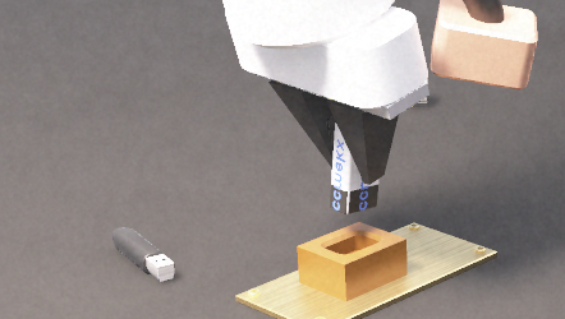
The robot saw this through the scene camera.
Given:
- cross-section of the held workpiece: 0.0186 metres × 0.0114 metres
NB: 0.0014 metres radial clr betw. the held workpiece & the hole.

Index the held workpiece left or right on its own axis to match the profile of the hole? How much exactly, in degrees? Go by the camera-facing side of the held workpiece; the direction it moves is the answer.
3.3° right

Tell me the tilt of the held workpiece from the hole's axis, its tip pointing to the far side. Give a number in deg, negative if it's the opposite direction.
1.4

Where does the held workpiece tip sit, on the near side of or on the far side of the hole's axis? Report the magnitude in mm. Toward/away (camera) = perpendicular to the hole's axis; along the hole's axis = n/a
11.0 mm to the far side

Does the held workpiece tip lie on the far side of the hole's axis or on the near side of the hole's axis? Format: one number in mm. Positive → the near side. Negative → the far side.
-11.0

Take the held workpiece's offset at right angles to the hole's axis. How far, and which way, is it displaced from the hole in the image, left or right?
1.2 mm right

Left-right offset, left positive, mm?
-1.2 mm

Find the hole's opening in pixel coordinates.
[352, 241]

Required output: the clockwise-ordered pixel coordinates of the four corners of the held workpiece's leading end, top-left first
[327, 206], [361, 197], [378, 206], [345, 215]

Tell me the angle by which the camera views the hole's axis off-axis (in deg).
67.1

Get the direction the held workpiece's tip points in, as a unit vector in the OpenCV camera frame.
[-0.10, 0.90, 0.43]

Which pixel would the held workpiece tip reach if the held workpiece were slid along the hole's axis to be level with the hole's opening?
[354, 231]
